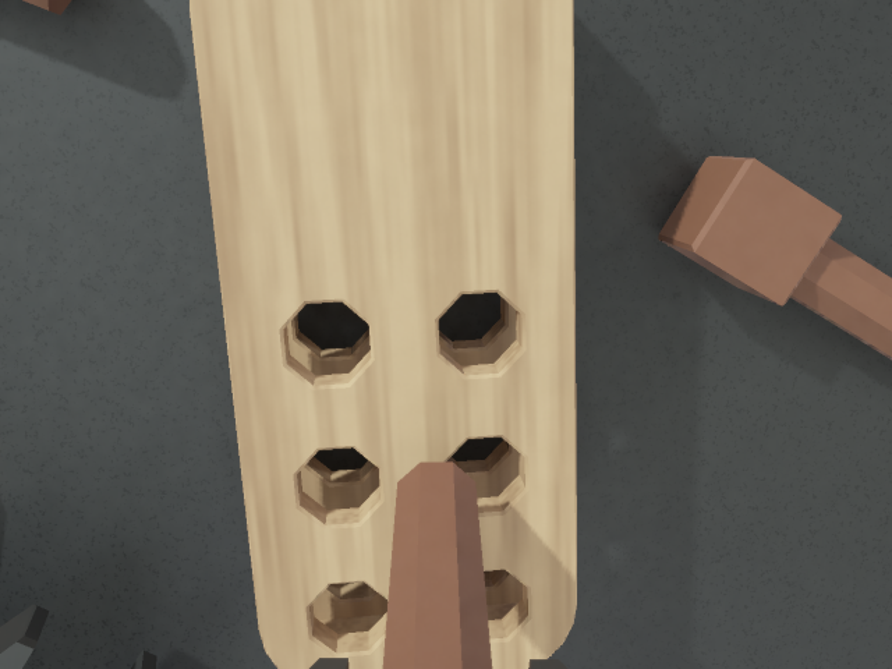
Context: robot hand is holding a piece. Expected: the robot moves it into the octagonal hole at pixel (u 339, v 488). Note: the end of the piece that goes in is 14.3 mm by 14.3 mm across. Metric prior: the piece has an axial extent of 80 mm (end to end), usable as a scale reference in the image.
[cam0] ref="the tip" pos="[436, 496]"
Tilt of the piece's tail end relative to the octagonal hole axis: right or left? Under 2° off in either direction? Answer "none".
Left
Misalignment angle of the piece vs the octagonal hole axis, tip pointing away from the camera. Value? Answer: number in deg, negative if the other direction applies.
-7
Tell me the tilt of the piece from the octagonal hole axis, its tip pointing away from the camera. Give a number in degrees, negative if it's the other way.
-7
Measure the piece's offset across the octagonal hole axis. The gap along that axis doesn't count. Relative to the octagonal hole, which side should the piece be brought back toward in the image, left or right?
Left
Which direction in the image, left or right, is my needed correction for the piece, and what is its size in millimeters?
Left, 18.1 mm
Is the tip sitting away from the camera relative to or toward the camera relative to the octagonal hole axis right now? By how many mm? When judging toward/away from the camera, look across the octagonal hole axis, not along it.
Toward, 0.6 mm
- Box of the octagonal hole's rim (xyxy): [297, 449, 380, 526]
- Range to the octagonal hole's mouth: 16.1 cm
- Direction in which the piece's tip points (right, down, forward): [-0.01, -0.36, 0.93]
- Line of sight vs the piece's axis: 32°
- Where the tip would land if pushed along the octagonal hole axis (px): [433, 479]
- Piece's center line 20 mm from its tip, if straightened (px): [446, 549]
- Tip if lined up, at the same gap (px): [337, 505]
